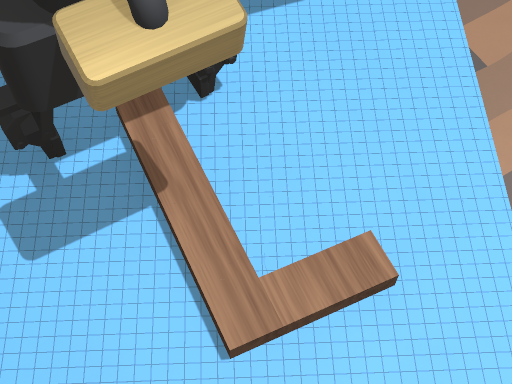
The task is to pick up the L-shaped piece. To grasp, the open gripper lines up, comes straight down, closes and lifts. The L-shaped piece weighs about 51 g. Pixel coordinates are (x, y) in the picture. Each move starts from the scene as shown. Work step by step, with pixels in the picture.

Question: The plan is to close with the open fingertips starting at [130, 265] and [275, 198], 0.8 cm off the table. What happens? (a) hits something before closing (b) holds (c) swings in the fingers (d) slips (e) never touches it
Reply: Way in: clear.
The fingers overlap it by 0.5 cm from their tips.
Width at the pads: 2.9 cm
Once gripped, the pads press on it head-on.
Weight: about 51 g
Center of mass: [228, 228], 1.4 cm horizontally from the middle of where it's gripped
The pads can hold that.
Answer: b

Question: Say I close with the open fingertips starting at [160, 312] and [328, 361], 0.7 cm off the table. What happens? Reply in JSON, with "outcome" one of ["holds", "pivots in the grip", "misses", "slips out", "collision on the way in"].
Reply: Way in: clear.
The fingers overlap it by 0.6 cm from their tips.
They meet a corner or a slope.
That's too steep for friction to hold.
Answer: {"outcome": "slips out"}

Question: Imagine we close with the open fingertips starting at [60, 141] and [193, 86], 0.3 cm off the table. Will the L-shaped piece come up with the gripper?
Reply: Way in: clear.
The fingers overlap it by 0.9 cm from their tips.
Width at the pads: 2.8 cm
Once gripped, the pads press on it head-on.
Weight: about 51 g
Center of mass: [228, 228], 9.9 cm horizontally from the middle of where it's gripped
The pads can hold that.
Answer: Yes

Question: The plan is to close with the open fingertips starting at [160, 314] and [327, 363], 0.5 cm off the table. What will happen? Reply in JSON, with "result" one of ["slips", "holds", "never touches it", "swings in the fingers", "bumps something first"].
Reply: Way in: clear.
The fingers overlap it by 0.8 cm from their tips.
They meet a corner or a slope.
That's too steep for friction to hold.
Answer: {"result": "slips"}

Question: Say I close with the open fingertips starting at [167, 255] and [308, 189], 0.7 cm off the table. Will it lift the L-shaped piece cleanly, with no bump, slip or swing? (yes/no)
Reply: Way in: clear.
The fingers overlap it by 0.5 cm from their tips.
Width at the pads: 2.8 cm
Once gripped, the pads press on it head-on.
Weight: about 51 g
Center of mass: [228, 228], 1.4 cm horizontally from the middle of where it's gripped
The pads can hold that.
Answer: yes

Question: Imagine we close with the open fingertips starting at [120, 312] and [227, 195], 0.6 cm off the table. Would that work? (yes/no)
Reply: Way in: clear.
The fingers overlap it by 0.6 cm from their tips.
Width at the pads: 3.5 cm
Once gripped, the pads press on it head-on.
Weight: about 51 g
Center of mass: [228, 228], 1.5 cm horizontally from the middle of where it's gripped
The pads can hold that.
Answer: yes
